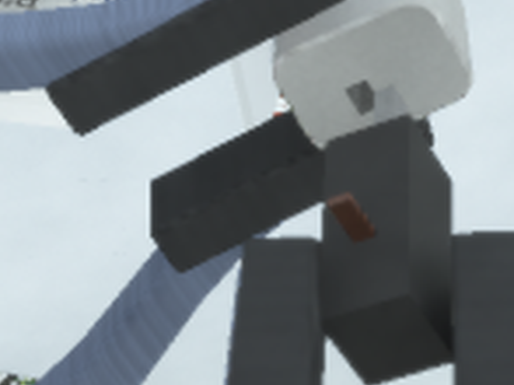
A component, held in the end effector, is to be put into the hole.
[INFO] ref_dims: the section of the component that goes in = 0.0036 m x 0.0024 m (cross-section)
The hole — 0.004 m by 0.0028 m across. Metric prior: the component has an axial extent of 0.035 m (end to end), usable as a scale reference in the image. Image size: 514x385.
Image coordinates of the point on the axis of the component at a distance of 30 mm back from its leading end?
[387, 305]
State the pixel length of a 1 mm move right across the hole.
8.9
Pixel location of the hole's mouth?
[363, 97]
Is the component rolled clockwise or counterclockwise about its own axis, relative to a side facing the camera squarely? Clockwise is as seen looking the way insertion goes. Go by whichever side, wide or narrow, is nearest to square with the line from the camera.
Counterclockwise
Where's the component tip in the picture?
[391, 98]
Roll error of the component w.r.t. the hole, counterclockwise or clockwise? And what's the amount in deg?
Can't tell exactly from this view: somewhere between 10° clockwise and 20° counterclockwise. I'd look again from closer, or from another side.
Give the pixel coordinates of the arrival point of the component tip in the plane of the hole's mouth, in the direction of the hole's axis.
[390, 90]
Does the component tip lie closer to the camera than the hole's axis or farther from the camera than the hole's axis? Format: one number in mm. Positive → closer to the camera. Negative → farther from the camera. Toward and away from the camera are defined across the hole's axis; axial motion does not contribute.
1
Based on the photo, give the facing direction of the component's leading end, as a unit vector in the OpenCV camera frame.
[-0.03, -0.65, 0.76]
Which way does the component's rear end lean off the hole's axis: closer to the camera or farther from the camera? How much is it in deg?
Farther, 11°
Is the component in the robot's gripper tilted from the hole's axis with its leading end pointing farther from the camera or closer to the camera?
Closer
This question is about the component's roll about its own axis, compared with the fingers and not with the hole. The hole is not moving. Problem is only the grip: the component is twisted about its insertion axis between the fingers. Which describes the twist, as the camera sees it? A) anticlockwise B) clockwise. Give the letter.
A
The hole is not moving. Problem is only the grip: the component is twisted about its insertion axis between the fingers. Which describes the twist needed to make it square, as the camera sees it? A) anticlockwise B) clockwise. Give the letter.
B
